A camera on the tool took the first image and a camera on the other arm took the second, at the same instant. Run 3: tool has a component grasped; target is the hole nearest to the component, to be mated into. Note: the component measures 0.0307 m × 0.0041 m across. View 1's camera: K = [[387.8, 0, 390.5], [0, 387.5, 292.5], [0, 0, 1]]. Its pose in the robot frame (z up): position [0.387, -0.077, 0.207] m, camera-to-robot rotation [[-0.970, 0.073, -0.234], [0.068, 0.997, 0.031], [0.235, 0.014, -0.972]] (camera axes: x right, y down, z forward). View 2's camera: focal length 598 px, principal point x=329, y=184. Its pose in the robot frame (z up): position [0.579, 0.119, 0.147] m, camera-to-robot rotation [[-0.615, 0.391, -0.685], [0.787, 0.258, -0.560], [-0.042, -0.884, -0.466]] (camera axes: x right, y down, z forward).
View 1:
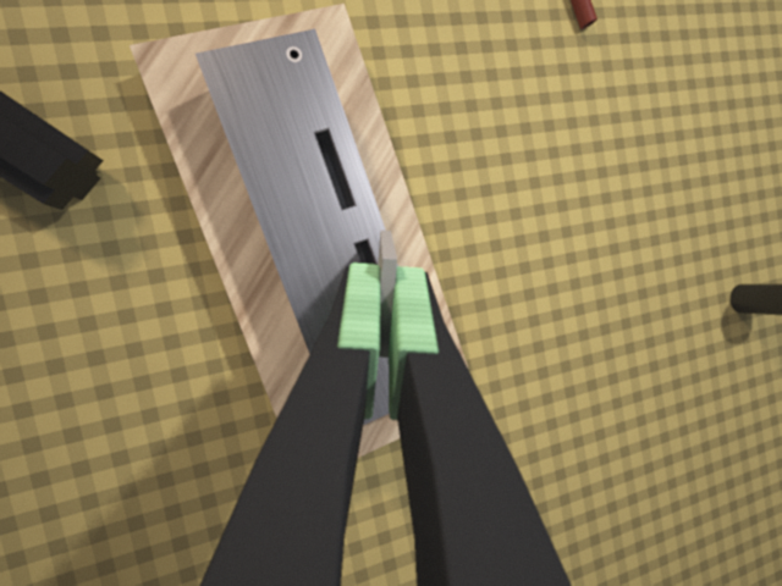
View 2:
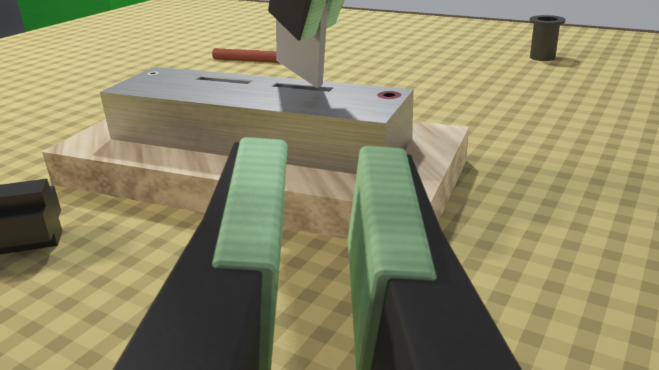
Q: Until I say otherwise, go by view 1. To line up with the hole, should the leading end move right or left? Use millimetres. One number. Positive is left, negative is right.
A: 2

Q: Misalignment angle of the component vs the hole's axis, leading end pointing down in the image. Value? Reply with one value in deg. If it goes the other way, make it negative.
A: -18

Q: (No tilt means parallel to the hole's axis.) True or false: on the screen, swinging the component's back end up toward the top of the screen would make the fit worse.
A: False

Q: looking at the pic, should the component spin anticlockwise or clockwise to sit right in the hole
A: anticlockwise

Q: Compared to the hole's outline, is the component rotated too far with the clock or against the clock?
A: with

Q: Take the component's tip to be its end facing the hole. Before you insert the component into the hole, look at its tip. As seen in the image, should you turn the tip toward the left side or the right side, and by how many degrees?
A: The left side, 11 degrees

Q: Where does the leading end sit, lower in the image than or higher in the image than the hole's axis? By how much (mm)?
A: higher, 4 mm

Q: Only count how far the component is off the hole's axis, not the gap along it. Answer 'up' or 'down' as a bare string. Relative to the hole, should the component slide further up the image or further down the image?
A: down

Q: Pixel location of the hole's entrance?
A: x=374, y=278

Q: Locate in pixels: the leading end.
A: x=382, y=268

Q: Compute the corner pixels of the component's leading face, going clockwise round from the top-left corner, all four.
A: x=380, y=230, x=390, y=230, x=384, y=304, x=375, y=303

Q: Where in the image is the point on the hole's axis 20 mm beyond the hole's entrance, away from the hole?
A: x=384, y=276

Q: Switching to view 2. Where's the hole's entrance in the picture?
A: x=302, y=87

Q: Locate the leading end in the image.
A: x=299, y=72

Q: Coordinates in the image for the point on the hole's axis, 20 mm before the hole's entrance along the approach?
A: x=299, y=48

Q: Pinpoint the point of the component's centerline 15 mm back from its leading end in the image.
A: x=299, y=48

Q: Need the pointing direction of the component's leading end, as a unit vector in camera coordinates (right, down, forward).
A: [-0.06, 0.67, 0.74]

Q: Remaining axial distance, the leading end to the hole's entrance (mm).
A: 6 mm

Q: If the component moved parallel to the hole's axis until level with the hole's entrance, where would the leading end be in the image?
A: x=299, y=84

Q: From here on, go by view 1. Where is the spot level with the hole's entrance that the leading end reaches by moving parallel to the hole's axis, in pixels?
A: x=379, y=268
